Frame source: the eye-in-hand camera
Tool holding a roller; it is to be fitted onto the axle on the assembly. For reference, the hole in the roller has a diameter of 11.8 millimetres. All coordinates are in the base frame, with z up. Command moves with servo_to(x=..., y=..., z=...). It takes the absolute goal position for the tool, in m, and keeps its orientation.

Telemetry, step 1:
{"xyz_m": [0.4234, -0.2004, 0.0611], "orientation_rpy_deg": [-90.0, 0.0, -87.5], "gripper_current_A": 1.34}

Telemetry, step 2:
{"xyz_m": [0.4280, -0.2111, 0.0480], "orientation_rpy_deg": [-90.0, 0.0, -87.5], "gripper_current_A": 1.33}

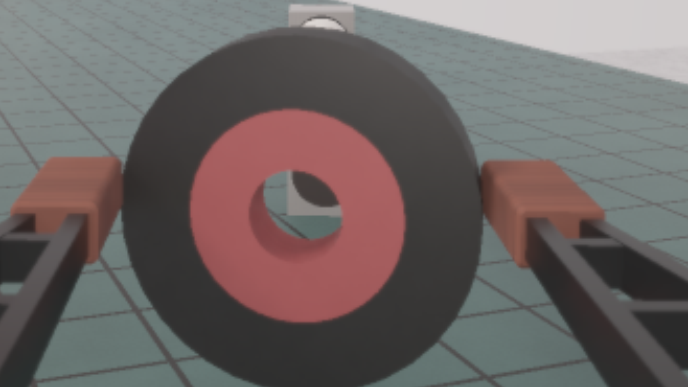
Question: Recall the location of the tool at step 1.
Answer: [0.4234, -0.2004, 0.0611]
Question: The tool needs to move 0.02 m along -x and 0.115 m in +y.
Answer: servo_to(x=0.4080, y=-0.0961, z=0.0480)
